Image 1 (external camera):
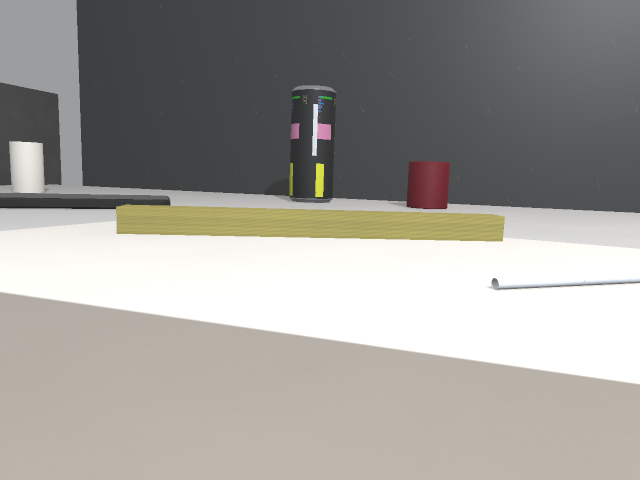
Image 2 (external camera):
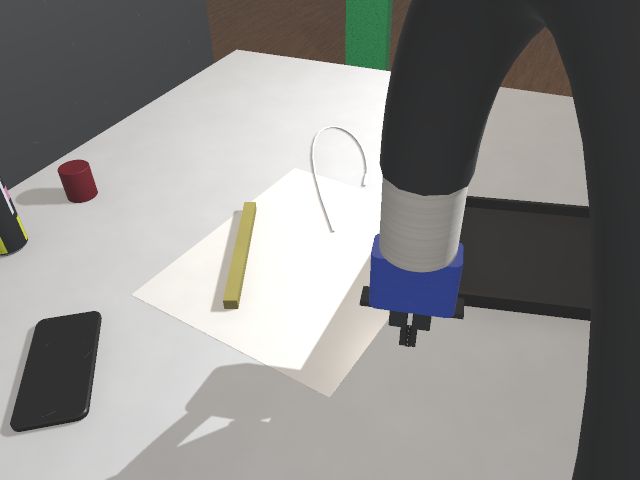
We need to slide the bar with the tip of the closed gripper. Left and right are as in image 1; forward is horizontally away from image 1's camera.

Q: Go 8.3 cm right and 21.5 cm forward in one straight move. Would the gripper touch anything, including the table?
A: No.
